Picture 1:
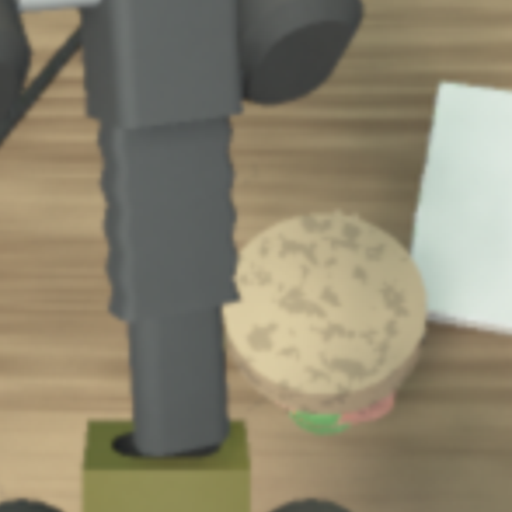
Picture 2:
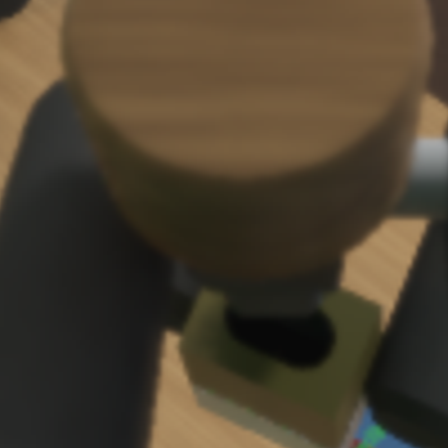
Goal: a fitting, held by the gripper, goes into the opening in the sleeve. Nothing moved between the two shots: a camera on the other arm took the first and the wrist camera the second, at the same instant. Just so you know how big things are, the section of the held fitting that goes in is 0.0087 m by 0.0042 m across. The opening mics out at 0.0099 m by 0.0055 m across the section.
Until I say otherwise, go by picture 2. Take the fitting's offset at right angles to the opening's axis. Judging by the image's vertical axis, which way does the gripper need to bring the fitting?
Down
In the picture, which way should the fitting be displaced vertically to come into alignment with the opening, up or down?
Down
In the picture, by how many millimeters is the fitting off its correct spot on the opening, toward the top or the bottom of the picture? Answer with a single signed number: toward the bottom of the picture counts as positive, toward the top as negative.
-2.5 mm
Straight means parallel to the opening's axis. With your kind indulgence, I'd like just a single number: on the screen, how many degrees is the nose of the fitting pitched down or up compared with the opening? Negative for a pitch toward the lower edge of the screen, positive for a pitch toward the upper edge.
+4.6°
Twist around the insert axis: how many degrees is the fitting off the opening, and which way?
23.4°, counterclockwise
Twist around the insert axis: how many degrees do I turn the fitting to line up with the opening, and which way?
23.4°, clockwise
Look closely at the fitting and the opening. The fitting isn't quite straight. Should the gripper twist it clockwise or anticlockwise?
clockwise
